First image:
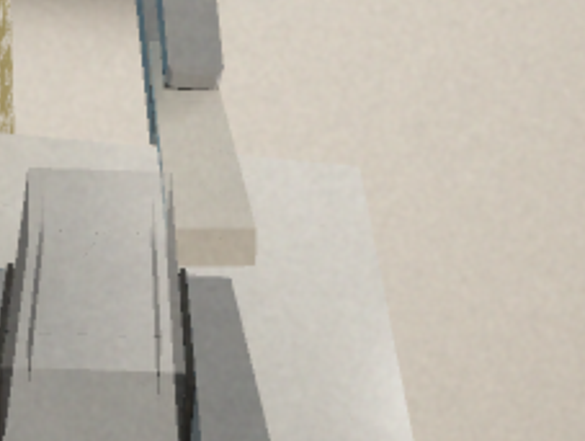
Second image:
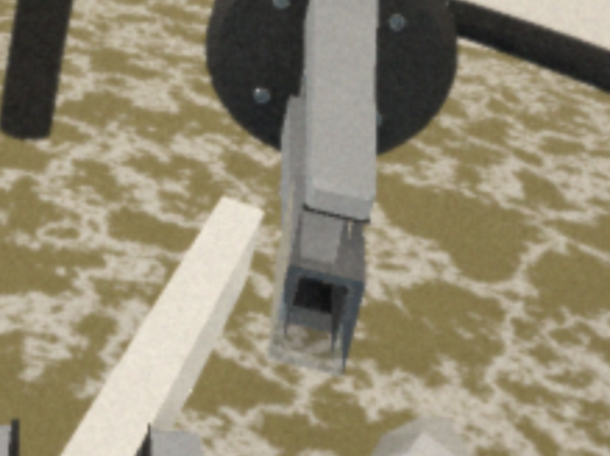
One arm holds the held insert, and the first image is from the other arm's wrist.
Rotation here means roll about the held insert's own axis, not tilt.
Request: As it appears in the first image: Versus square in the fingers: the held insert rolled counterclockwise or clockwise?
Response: counterclockwise

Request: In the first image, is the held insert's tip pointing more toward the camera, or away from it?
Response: toward

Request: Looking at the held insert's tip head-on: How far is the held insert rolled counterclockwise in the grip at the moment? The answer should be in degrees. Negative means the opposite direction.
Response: 9
